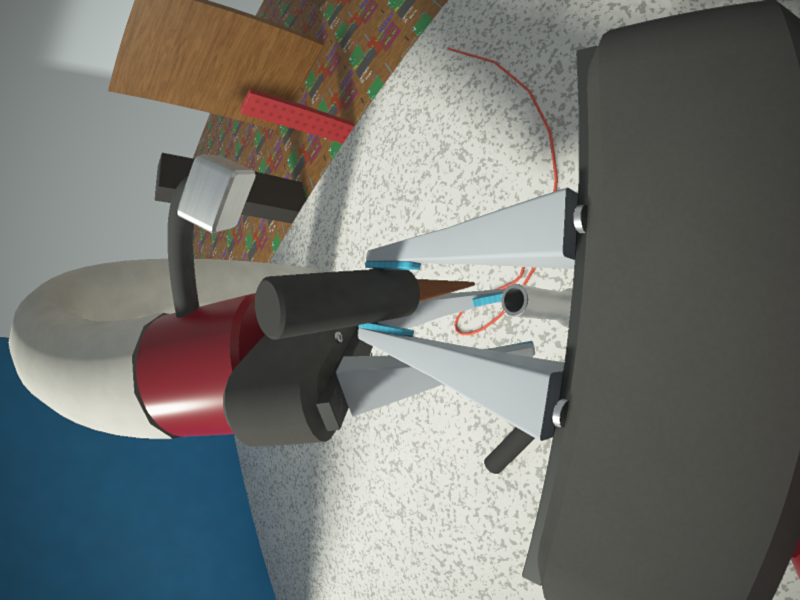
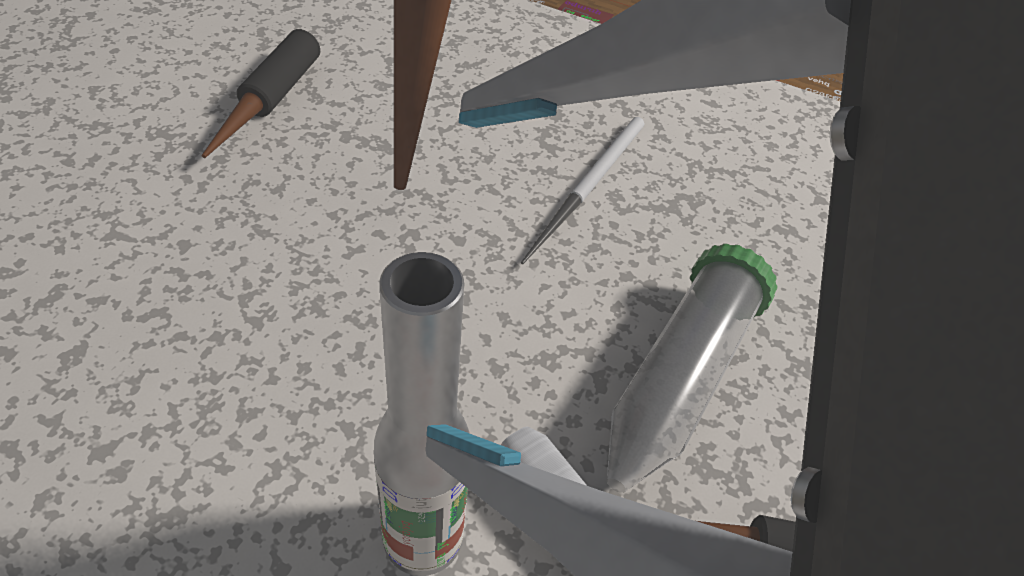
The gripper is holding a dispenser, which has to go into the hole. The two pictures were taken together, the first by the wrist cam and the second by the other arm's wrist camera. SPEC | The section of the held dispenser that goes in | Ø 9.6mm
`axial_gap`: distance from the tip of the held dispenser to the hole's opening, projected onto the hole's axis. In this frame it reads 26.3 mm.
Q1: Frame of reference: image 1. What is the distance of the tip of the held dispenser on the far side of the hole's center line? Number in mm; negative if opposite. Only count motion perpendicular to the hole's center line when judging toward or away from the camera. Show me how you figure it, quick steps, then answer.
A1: Image 1: tip at (473, 283), hole at (513, 300)
Image 2: tip at (399, 186), hole at (422, 281)
Let g be the gap along the axis, d the offset away from image 1's camera, and s the offset downward in image 1
s ≈ -4.4 mm
In image 1 it looks 17.5 mm out along the axis: 0.57 g + 0.82 d + 0.02 s = 17.5
In image 2 it looks 14.1 mm out along the axis: 0.66 g - 0.72 d + 0.23 s = 14.1
Solving: g = 26.3 mm, d = 3.1 mm
Answer: 3.1
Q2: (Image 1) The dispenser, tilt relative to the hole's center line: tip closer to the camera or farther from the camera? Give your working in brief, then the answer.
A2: If it were straight, the dispenser would be seen about 41° from end-on
It's seen about 36° from end-on
Its rear end leans 41 - 36 = 5° closer to the camera, so its tip points farther from the camera
Answer: Farther
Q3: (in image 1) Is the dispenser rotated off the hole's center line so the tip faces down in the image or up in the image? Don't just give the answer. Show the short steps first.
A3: Tip at (473, 283)
50 mm back along its center line: (384, 294)
If it were straight, that would be at (376, 268)
The difference has a component of 24.1 px down in the image
At about 3.02 px/mm, that's 24.1 / 3.02 = 8.0 mm
Its rear end leans asin(8.0 / 50) = 9° that way, so its tip points up in the image
Answer: Up
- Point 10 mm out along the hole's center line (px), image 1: (501, 298)
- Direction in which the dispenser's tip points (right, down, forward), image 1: [0.71, -0.10, 0.70]
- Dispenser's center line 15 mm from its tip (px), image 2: (410, 94)
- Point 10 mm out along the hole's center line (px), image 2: (421, 242)
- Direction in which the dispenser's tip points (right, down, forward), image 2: [-0.20, 0.75, 0.63]
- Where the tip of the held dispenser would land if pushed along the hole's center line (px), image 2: (403, 299)
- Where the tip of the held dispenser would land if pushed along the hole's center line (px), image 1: (510, 289)
